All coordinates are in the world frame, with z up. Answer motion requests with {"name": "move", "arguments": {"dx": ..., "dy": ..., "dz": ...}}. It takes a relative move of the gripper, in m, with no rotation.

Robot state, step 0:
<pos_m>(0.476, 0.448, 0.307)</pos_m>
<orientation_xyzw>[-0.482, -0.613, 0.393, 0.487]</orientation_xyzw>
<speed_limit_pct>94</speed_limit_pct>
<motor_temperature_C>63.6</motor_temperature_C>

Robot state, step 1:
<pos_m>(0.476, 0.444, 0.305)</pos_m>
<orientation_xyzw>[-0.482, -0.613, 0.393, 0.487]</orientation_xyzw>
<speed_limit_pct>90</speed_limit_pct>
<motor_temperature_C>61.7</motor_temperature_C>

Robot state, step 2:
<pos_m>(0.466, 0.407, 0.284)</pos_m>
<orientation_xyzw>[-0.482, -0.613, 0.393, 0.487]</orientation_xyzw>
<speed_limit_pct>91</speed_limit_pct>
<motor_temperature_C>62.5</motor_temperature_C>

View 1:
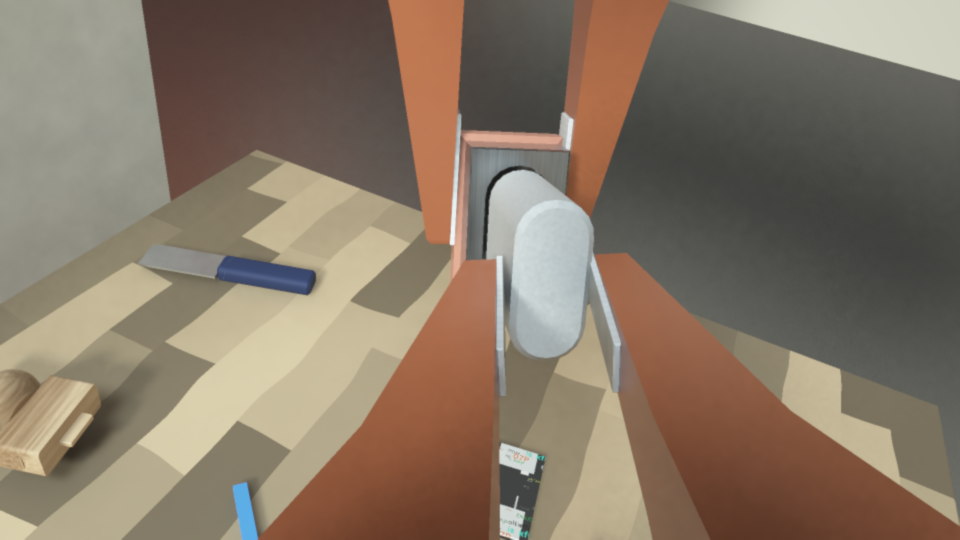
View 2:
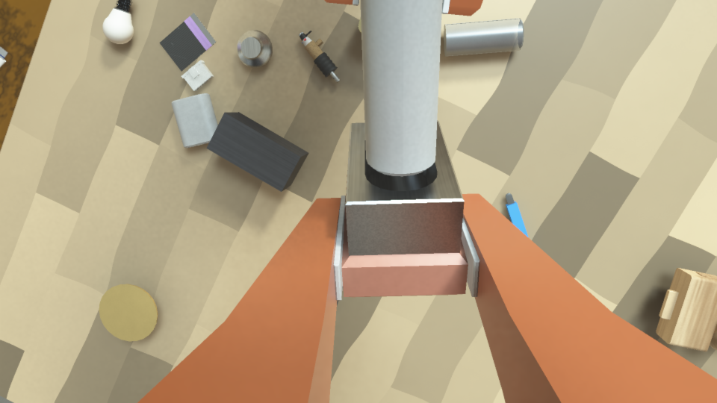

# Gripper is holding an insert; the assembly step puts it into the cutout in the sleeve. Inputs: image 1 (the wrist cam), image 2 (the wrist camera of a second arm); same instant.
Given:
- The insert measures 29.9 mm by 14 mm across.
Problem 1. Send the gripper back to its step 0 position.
{"name": "move", "arguments": {"dx": 0.010, "dy": 0.041, "dz": 0.023}}
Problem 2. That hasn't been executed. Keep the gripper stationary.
{"name": "move", "arguments": {"dx": 0.000, "dy": 0.000, "dz": 0.000}}
